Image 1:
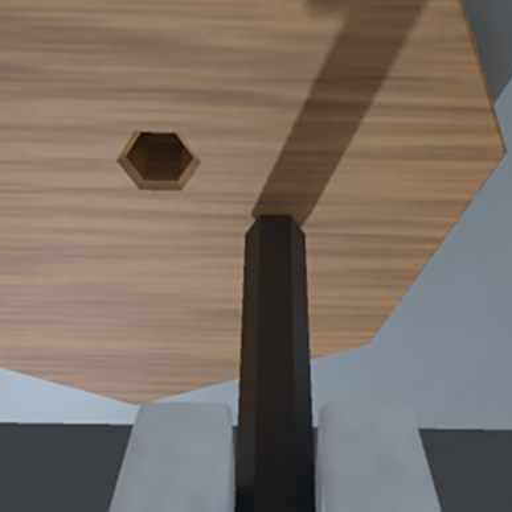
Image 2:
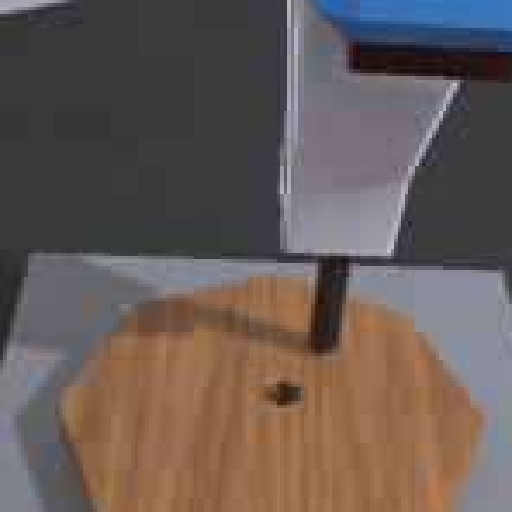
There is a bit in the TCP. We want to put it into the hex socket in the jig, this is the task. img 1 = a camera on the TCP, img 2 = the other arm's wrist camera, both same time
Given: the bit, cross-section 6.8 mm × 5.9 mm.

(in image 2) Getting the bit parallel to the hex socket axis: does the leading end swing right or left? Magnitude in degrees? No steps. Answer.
Right, 1 degree

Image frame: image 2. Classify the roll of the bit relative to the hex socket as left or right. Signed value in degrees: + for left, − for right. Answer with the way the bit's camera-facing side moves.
-1

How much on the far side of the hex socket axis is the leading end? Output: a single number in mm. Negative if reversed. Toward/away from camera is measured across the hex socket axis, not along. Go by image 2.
13.5

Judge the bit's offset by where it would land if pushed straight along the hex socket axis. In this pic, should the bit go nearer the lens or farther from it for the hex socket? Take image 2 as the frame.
Nearer

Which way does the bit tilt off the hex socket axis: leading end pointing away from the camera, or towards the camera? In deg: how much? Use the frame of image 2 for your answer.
0 degrees

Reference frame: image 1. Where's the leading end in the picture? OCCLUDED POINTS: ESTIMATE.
(275, 232)

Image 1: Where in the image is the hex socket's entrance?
(158, 161)

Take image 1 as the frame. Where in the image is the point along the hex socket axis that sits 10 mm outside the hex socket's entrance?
(148, 219)

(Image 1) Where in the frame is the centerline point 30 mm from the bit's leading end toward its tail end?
(275, 462)

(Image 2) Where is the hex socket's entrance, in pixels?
(281, 390)

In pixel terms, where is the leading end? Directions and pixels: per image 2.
(322, 344)

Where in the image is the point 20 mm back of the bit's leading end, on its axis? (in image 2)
(333, 271)

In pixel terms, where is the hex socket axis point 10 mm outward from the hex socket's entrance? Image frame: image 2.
(284, 355)

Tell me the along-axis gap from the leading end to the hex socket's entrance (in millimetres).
1.2 mm

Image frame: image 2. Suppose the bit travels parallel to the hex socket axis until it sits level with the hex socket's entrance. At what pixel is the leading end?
(321, 348)

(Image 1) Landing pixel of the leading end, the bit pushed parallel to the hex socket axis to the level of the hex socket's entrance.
(275, 225)

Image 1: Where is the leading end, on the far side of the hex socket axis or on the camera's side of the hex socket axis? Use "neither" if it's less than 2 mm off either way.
Far side
